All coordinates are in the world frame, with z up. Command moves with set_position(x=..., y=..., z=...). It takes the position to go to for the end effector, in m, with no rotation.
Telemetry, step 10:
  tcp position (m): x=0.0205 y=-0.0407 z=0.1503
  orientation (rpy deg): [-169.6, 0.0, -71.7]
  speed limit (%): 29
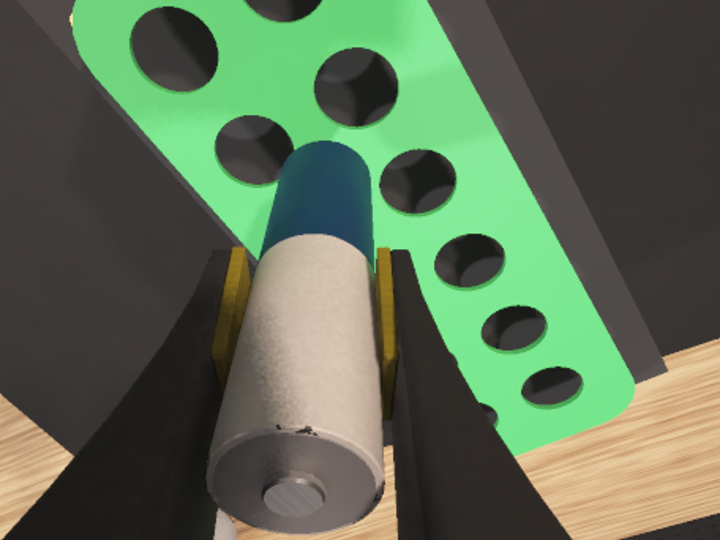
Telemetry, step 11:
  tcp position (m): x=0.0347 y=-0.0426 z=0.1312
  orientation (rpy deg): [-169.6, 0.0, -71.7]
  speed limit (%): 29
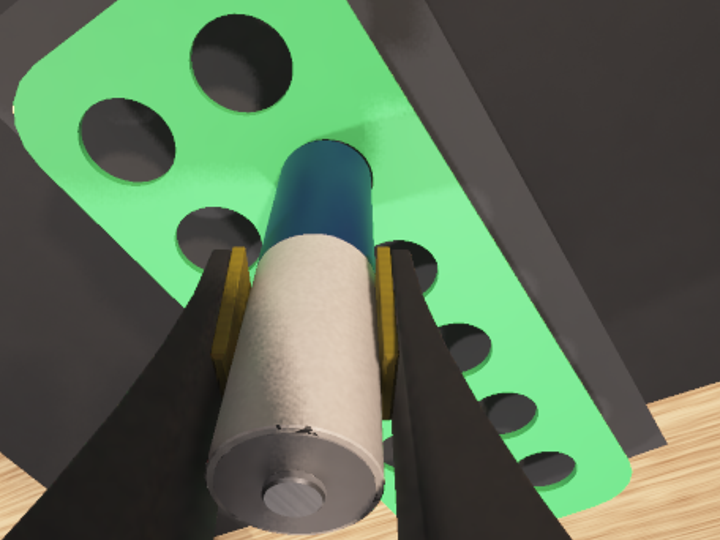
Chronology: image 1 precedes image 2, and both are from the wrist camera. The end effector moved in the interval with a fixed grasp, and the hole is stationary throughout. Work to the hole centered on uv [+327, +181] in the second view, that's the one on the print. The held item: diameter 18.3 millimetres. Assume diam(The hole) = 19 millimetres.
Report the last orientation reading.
[-169.6, 0.0, -71.7]
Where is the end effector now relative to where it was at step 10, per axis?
x=0.0142 y=-0.0019 z=-0.0191
